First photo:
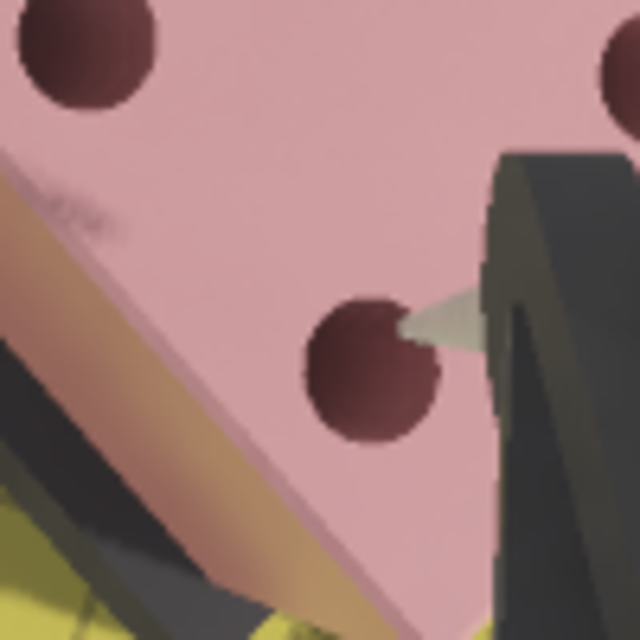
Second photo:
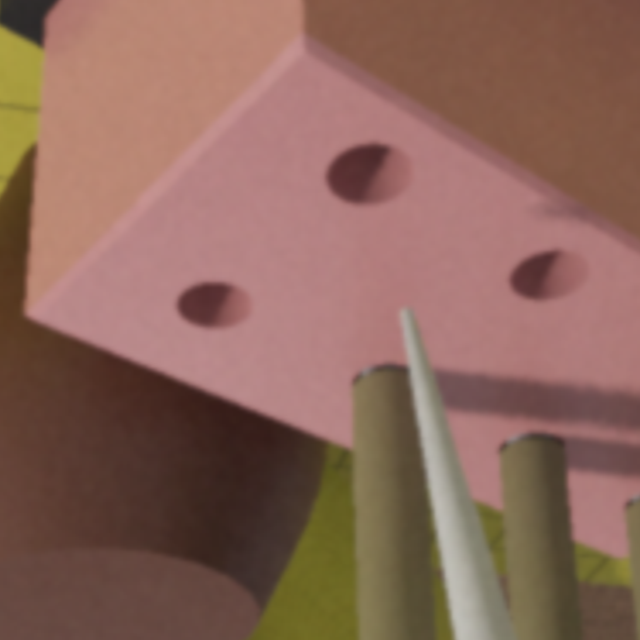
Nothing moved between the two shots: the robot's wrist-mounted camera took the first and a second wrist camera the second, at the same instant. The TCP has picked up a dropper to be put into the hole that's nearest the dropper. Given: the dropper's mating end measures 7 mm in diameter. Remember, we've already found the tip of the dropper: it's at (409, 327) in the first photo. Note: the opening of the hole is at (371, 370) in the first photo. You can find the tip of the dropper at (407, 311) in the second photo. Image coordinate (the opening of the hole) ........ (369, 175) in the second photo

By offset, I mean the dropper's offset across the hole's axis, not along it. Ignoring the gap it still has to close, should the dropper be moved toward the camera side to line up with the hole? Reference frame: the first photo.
No
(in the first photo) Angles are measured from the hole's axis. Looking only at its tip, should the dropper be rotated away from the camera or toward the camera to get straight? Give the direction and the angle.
Toward the camera, 9°
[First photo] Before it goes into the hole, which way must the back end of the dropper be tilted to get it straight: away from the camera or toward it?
The back end must be tilted 9° away from the camera.
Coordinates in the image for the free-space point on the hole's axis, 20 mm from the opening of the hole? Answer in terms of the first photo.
(483, 388)
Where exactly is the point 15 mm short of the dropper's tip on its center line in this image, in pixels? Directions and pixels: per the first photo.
(461, 321)
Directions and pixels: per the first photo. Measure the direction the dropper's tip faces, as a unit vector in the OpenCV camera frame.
[-0.07, 0.23, 0.97]
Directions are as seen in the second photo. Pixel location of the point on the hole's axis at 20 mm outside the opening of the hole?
(375, 328)
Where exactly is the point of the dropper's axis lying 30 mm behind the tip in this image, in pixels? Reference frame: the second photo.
(467, 564)
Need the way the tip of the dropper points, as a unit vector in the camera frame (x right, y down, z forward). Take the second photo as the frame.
[-0.16, -0.93, 0.33]
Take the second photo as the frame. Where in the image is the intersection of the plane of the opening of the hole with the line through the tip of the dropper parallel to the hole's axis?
(401, 192)
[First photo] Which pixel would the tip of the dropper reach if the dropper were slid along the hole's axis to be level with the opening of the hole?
(326, 317)
